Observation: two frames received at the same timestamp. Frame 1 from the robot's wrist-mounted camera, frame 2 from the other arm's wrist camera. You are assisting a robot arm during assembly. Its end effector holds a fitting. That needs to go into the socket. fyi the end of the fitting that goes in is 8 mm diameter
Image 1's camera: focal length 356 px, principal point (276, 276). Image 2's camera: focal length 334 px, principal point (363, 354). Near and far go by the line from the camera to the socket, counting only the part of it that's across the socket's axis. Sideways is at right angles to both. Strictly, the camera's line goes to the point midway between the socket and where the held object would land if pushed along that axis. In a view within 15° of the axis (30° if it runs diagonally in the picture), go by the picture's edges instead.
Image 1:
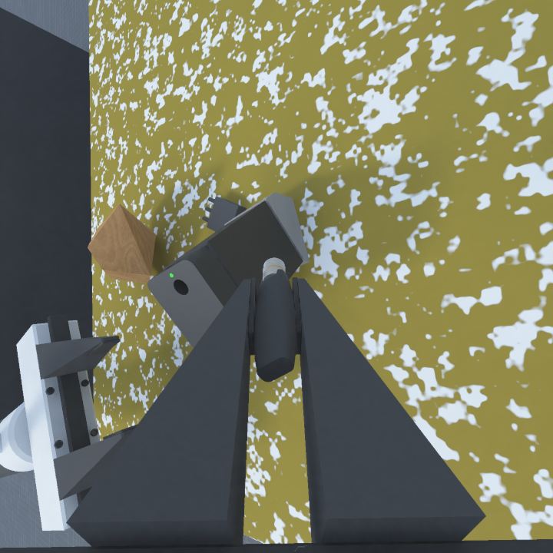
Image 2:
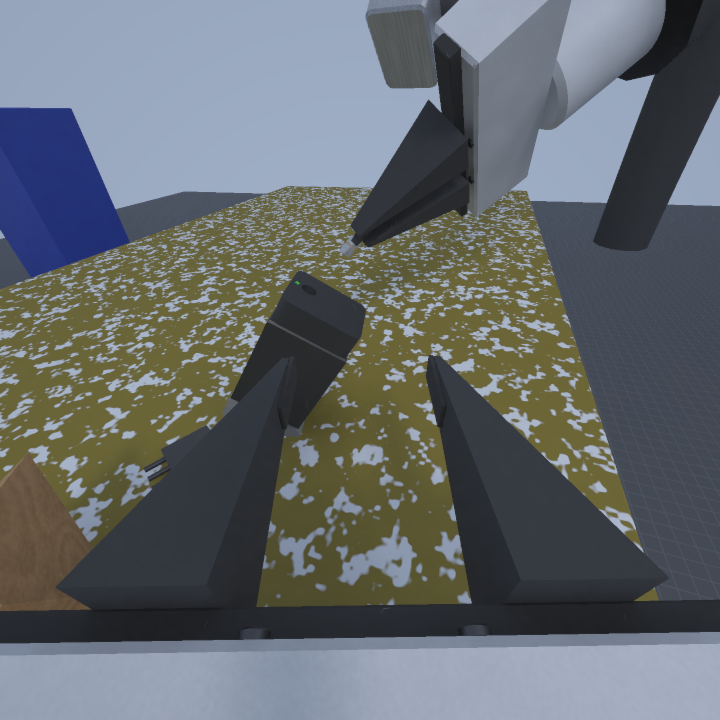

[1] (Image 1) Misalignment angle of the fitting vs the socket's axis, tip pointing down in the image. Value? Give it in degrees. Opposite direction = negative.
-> -16
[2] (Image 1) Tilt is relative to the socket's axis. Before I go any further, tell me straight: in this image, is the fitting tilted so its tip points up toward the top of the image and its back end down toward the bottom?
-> Yes
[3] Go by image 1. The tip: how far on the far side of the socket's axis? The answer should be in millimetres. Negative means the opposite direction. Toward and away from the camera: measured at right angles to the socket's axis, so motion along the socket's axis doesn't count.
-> -52.0
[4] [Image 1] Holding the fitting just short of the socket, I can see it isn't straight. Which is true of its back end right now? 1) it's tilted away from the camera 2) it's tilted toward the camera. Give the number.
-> 2
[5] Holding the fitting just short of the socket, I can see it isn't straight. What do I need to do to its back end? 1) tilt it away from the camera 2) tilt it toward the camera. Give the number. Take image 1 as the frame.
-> 1
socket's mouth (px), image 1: (180, 287)
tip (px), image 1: (274, 267)
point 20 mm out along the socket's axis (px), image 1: (151, 311)
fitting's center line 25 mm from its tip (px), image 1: (274, 305)
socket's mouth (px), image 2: (309, 290)
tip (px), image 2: (344, 254)
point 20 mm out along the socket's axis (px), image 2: (326, 258)
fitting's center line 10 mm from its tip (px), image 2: (354, 242)
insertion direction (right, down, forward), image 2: [-0.50, 0.67, 0.54]
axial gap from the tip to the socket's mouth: 5.5 mm
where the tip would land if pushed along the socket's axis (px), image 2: (340, 261)
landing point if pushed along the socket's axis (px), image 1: (280, 260)
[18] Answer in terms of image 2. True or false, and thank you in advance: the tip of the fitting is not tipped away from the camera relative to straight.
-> True
